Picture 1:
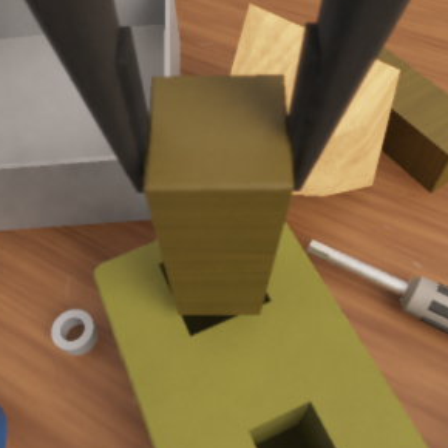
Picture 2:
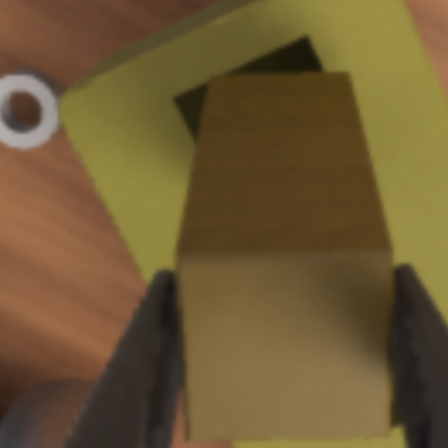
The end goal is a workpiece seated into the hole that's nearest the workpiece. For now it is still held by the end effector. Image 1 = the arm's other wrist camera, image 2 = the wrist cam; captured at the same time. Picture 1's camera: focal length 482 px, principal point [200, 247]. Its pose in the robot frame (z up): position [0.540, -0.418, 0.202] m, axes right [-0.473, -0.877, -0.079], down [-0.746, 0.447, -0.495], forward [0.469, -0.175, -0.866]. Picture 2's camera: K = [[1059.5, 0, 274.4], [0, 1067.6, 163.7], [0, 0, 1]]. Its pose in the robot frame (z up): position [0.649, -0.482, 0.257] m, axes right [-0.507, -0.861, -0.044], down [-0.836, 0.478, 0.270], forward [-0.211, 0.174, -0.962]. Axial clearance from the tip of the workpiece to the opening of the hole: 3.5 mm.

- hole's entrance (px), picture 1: [213, 282]
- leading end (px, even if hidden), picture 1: [218, 277]
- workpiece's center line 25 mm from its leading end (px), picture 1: [218, 248]
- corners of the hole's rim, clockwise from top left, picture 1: [158, 264], [233, 233], [271, 301], [190, 336]
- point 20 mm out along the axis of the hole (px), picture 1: [209, 254]
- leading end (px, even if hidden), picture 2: [281, 138]
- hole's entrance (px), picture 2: [271, 133]
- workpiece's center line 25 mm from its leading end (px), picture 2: [282, 185]
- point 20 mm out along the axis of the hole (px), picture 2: [266, 160]
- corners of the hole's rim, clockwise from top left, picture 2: [171, 97], [307, 34], [370, 169], [237, 227]
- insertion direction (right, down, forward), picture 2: [0.04, -0.27, 0.96]
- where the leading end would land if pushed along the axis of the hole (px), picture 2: [281, 134]
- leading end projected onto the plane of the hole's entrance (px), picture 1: [219, 282]
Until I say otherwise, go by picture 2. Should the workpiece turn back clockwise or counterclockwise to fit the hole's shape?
counterclockwise
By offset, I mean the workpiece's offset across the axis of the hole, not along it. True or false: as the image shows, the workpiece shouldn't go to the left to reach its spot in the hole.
False
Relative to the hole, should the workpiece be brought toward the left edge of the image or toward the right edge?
It should be brought toward the left edge.
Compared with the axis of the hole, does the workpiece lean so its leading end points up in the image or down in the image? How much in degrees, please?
5° up
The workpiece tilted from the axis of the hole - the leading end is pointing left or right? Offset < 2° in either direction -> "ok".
left
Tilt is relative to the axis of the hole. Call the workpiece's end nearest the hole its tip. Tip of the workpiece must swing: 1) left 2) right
2
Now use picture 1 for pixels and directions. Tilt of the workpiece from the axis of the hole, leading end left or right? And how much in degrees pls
2° left
